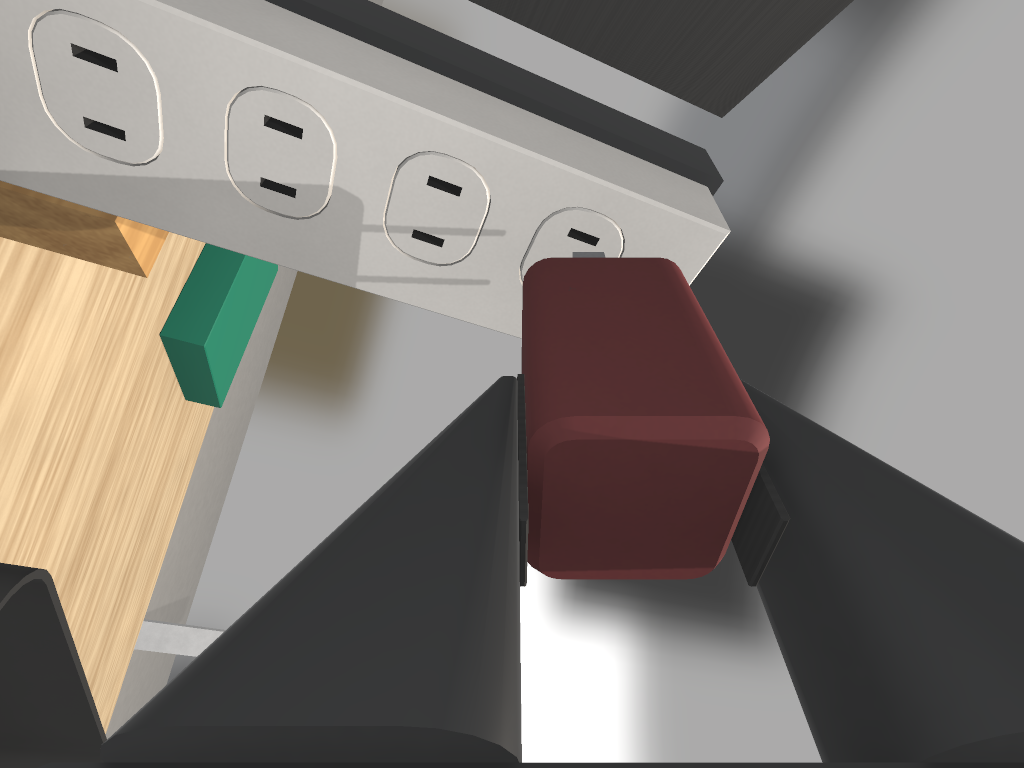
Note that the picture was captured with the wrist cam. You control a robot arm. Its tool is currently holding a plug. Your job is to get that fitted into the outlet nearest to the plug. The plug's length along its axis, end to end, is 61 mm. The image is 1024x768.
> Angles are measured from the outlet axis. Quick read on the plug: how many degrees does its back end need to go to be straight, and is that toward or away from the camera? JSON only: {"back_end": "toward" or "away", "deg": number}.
{"back_end": "away", "deg": 7}

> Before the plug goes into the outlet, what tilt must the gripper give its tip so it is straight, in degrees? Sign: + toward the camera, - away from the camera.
+7°

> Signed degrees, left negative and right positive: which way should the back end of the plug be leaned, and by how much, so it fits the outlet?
-2°

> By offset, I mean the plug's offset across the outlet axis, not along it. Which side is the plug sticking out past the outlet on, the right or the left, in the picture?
right

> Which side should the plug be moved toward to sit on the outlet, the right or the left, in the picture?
left

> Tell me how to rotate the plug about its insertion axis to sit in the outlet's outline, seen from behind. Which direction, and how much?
Clockwise, 21 degrees
